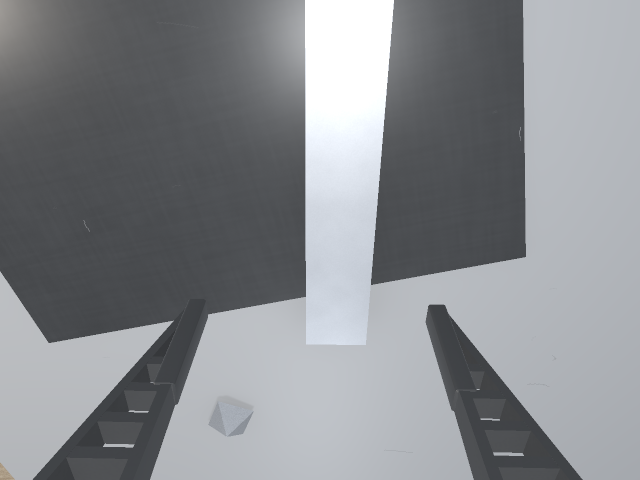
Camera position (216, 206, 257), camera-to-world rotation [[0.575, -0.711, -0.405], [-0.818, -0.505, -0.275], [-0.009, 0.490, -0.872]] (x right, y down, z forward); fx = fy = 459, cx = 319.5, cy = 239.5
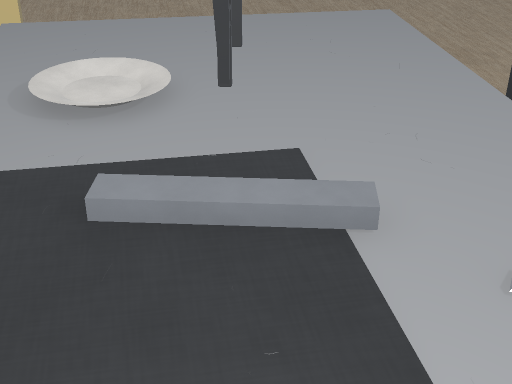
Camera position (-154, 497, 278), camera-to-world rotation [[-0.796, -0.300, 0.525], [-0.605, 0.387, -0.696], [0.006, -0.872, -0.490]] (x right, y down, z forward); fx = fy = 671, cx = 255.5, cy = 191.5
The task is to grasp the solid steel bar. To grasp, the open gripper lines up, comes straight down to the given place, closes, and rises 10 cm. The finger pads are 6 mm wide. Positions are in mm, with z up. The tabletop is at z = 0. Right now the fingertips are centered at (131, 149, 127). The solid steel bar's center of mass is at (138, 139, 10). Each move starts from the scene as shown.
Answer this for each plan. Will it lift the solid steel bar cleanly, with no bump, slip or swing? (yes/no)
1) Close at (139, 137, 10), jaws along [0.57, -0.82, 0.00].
yes
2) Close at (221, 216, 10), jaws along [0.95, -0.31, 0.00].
no
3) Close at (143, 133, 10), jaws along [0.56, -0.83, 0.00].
yes
